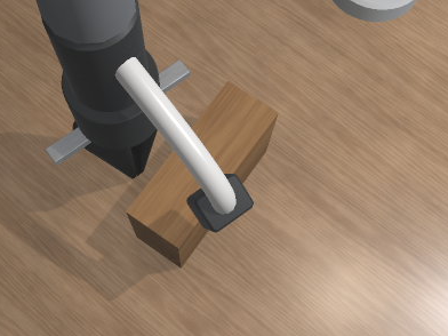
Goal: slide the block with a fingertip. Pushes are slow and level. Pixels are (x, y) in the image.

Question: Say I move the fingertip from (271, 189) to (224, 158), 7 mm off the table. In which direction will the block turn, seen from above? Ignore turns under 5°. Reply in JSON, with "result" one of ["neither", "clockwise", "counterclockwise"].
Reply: {"result": "counterclockwise"}
